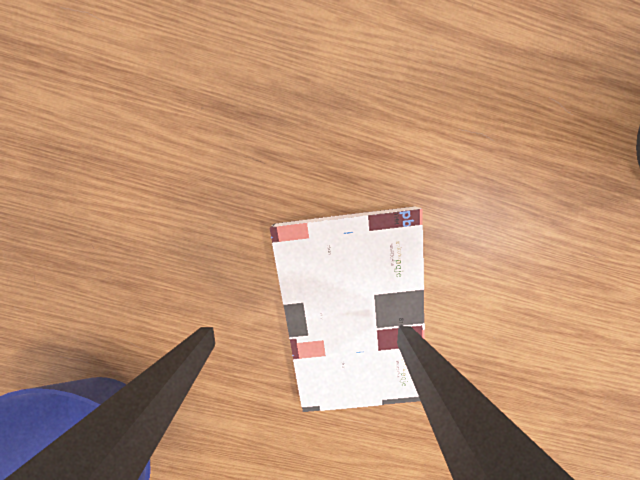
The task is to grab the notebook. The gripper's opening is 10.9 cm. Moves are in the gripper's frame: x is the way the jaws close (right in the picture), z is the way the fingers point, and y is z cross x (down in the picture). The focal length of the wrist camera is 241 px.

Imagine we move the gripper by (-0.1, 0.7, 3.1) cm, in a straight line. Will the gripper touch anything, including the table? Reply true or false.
true
